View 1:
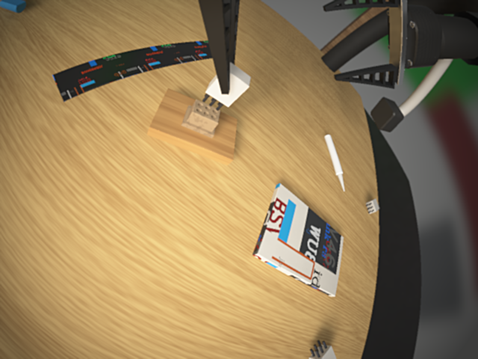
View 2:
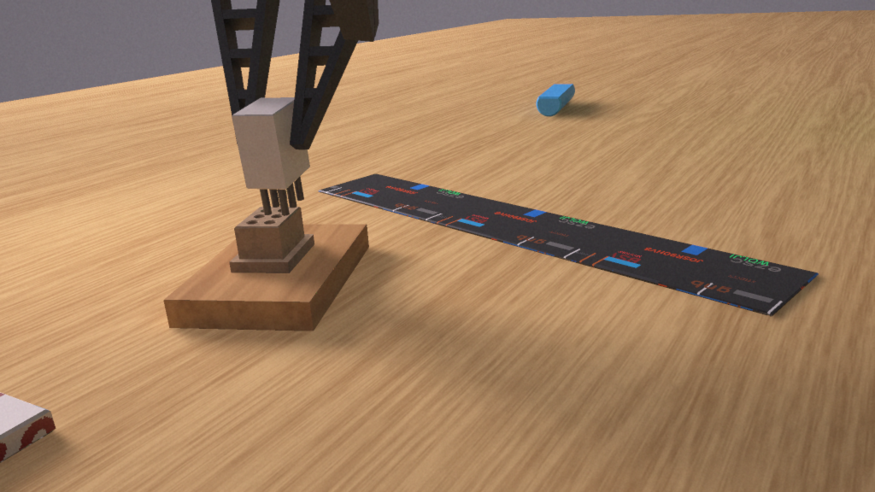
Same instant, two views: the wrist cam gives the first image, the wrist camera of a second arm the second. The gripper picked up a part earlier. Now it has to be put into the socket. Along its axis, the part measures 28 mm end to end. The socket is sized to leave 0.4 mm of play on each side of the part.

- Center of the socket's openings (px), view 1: (207, 110)
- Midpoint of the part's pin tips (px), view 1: (211, 102)
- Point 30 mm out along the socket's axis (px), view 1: (231, 76)
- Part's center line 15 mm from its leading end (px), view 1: (225, 87)
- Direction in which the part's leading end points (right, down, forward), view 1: [-0.61, 0.35, 0.71]
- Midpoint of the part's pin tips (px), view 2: (284, 206)
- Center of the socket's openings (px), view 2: (268, 216)
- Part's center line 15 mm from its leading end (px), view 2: (275, 154)
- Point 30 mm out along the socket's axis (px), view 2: (252, 107)
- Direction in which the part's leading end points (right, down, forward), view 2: [0.07, 0.89, 0.45]
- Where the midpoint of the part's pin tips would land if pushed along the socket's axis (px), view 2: (286, 216)
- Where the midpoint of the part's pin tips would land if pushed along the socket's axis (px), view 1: (209, 105)
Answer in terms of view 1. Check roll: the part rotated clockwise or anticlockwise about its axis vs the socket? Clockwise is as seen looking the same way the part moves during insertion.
Clockwise
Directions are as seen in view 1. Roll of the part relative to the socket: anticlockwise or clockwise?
Clockwise
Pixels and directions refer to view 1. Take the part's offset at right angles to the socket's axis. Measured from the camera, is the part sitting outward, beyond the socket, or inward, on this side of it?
Outward
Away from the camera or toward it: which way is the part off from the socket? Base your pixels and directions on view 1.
away
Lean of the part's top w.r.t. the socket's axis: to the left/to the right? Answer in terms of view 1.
Right
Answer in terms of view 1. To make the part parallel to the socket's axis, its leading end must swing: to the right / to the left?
Right
